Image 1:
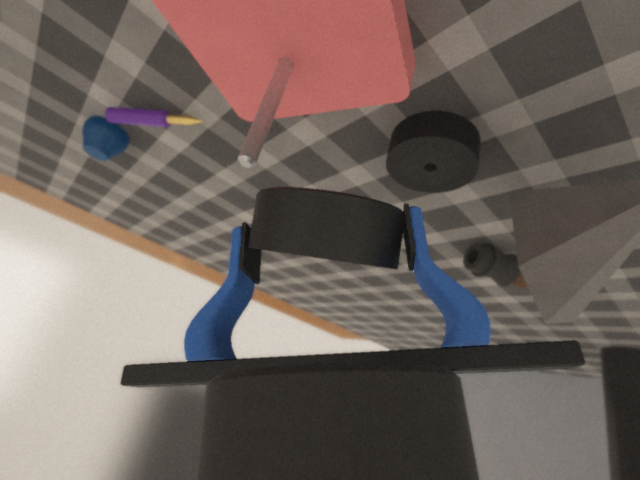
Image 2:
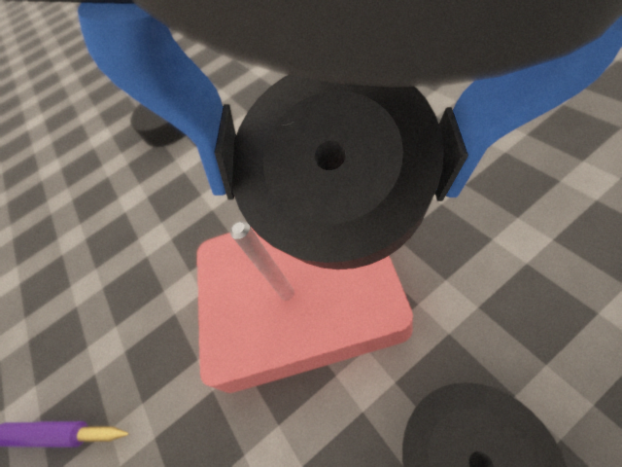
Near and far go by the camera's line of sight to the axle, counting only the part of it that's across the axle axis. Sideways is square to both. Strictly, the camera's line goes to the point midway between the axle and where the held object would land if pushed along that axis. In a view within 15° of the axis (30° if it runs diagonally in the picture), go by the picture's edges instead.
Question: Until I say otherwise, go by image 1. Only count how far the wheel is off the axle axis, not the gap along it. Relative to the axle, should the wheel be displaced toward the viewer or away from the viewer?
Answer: Away from the viewer
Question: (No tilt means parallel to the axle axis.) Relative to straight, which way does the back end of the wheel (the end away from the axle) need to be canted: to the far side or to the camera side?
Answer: Camera side
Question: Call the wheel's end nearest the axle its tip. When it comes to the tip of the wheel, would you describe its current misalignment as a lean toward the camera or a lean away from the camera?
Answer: Toward
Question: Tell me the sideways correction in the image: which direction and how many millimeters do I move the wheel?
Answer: Left, 33.0 mm
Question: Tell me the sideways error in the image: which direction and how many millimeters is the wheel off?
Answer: Right, 33.0 mm
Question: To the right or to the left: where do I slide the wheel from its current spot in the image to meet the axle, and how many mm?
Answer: To the left, 33.0 mm
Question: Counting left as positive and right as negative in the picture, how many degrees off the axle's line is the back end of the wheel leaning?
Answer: -10°
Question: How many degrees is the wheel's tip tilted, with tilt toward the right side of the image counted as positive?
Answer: -10°
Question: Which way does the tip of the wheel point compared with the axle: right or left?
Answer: Left
